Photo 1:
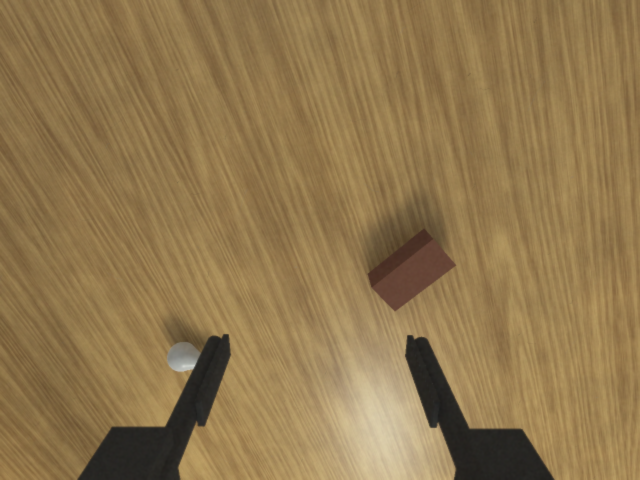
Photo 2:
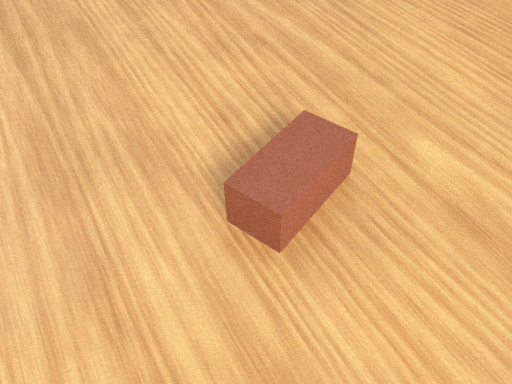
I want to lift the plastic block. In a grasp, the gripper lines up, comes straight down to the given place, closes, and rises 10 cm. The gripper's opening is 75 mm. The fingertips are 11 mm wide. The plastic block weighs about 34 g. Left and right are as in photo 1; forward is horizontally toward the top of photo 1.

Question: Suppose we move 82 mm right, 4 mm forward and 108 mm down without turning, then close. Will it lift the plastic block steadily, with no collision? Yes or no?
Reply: No
